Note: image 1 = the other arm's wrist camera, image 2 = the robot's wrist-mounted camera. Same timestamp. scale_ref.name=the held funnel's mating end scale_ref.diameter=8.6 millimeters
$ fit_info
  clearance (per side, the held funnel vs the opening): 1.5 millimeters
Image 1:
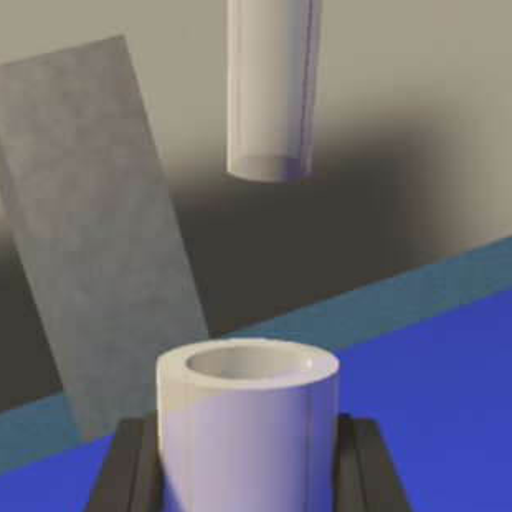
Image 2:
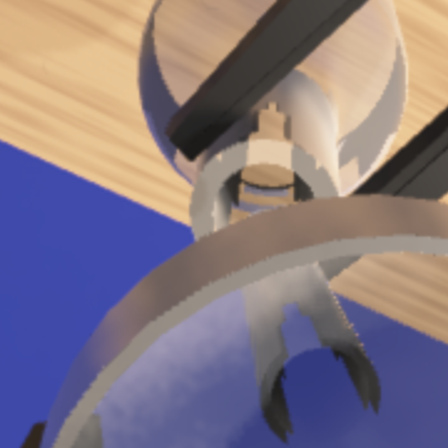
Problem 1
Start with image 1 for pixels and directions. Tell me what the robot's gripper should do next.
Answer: Swing the held funnel's back end 9 degrees farther from the camera, pivoting on its tip. Shift the held funnel 1.8 mm left and 2.2 mm farther from the camera. Then slide it straight in.
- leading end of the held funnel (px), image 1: [268, 171]
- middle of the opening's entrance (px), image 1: [247, 362]
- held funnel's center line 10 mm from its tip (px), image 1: [273, 45]
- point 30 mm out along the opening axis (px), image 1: [247, 10]
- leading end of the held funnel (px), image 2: [267, 243]
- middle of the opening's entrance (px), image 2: [265, 214]
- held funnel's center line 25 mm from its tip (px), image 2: [290, 307]
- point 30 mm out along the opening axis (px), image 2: [260, 317]
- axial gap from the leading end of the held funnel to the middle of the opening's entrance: 17.4 mm
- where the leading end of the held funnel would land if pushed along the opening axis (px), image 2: [270, 190]
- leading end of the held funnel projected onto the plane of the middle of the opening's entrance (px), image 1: [267, 368]
